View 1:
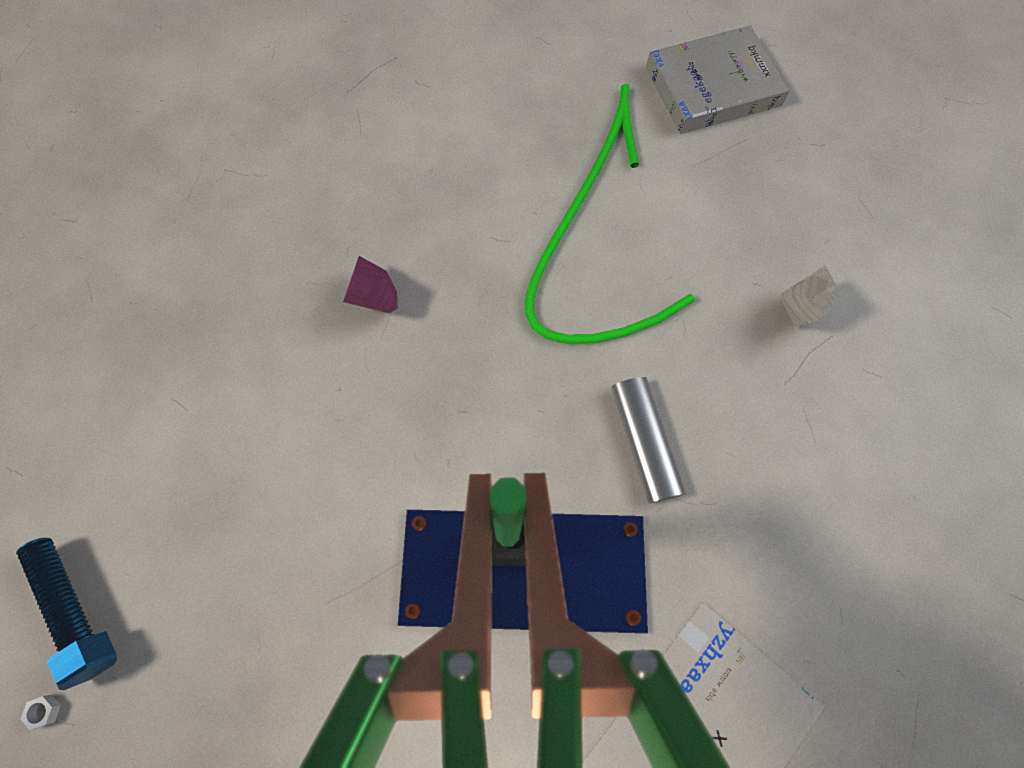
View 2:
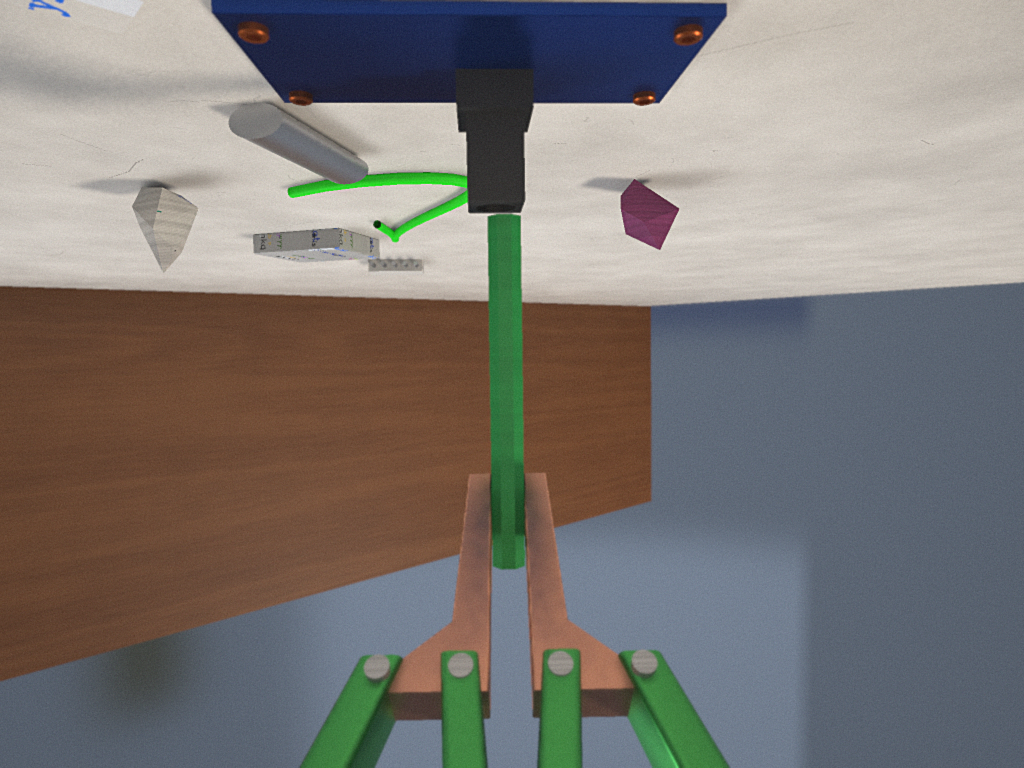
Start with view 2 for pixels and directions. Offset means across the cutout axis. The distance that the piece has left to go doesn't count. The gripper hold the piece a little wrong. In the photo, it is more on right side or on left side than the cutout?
Right side
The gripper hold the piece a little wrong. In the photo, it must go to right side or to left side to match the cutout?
Left side
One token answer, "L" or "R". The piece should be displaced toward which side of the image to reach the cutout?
L
